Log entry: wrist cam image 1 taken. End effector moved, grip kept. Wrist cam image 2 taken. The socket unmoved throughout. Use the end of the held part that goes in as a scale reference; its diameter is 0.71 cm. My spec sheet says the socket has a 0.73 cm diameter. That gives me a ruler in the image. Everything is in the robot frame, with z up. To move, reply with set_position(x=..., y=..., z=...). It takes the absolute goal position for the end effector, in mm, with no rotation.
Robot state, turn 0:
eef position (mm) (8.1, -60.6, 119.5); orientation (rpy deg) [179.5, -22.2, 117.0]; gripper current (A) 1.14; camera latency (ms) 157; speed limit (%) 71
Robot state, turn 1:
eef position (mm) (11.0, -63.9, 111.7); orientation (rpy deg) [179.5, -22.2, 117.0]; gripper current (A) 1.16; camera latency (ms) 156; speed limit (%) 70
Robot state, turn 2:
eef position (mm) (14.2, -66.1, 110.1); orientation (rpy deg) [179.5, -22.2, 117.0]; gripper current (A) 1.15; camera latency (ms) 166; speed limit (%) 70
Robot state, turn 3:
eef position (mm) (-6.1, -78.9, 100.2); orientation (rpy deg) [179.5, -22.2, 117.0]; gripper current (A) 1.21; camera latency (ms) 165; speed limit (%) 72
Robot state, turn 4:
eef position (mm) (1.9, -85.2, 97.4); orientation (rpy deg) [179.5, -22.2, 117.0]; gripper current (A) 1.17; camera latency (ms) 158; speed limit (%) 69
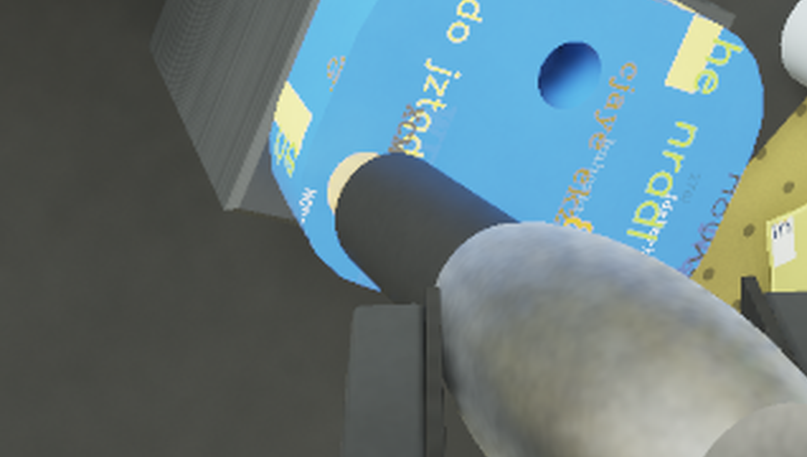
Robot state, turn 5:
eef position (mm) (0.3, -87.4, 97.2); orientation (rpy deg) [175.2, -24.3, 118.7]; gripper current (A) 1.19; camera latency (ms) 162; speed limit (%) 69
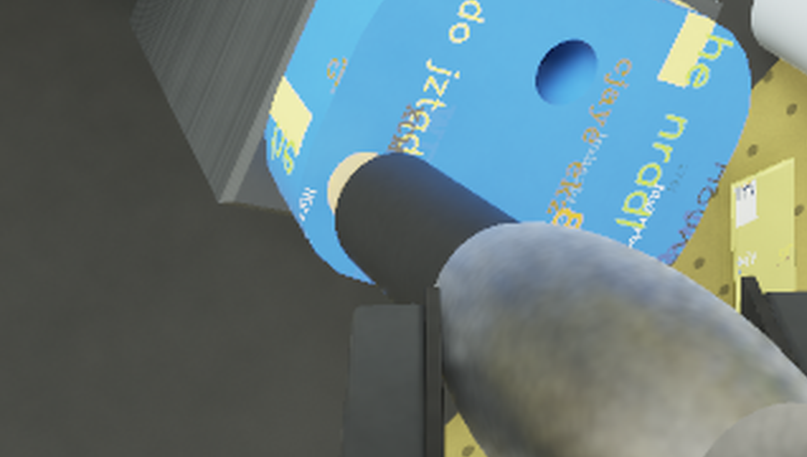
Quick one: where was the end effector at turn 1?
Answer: (11.0, -63.9, 111.7)
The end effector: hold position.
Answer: set_position(x=0.3, y=-87.4, z=97.2)
